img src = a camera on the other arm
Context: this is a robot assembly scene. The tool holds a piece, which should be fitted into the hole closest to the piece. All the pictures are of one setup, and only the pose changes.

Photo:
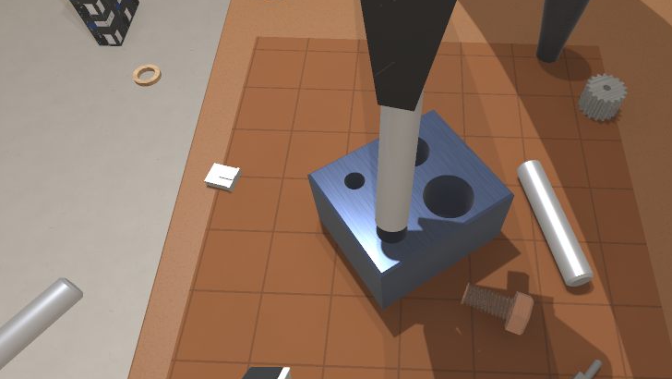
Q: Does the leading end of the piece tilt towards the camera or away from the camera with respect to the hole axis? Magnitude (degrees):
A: Towards, 18 degrees

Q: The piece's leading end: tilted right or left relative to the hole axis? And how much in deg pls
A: Left, 4 degrees

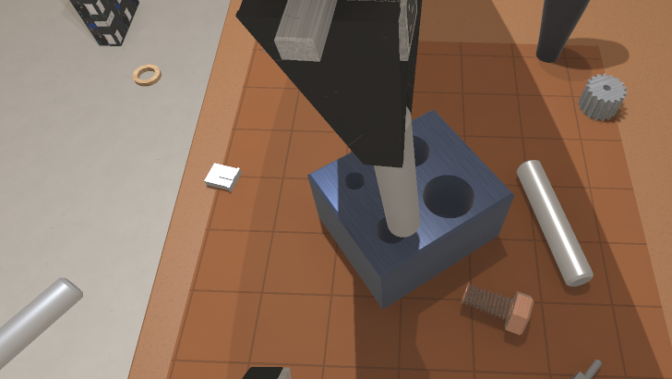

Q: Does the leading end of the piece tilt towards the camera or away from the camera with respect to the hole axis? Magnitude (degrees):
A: Away, 4 degrees

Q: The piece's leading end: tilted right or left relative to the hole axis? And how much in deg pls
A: Right, 5 degrees

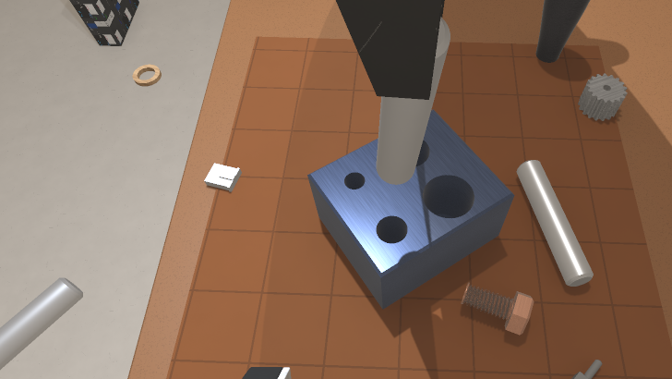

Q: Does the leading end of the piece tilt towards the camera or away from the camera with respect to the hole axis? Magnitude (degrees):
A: Away, 13 degrees

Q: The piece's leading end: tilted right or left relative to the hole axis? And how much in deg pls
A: Left, 4 degrees

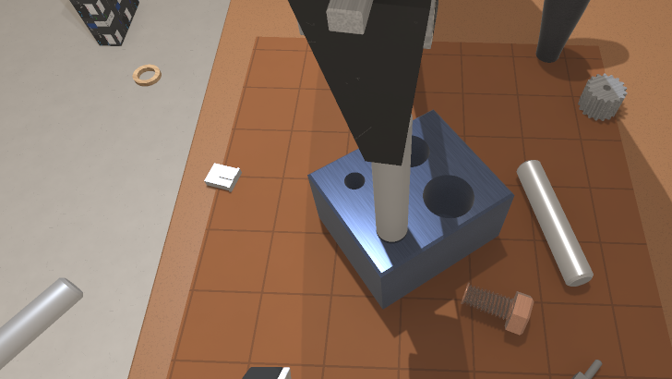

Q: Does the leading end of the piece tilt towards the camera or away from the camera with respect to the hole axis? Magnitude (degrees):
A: 0 degrees

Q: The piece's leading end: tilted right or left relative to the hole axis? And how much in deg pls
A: 0 degrees

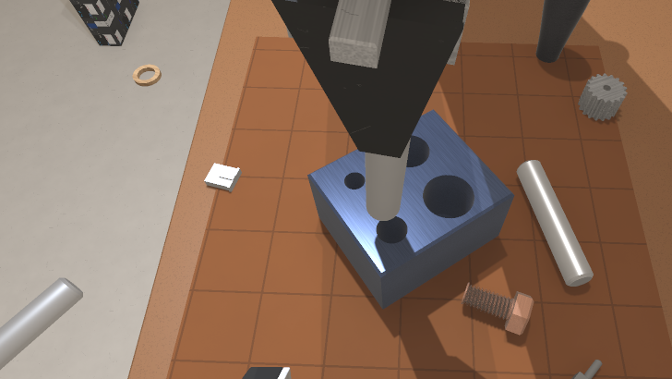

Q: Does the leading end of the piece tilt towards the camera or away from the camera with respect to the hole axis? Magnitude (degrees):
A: Away, 9 degrees

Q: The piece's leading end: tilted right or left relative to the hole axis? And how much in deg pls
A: Left, 3 degrees

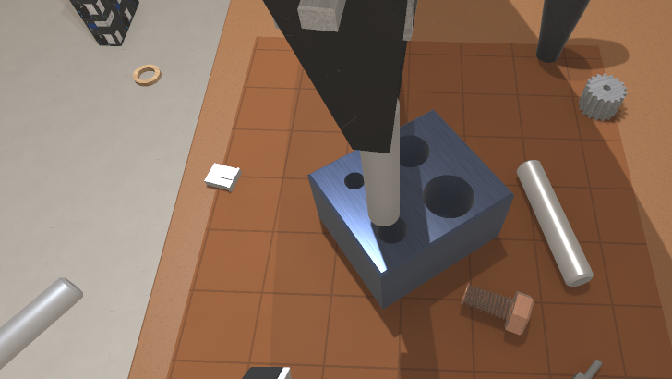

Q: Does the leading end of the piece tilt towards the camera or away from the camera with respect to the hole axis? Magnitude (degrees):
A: Away, 3 degrees

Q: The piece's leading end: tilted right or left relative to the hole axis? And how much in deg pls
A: Right, 1 degree
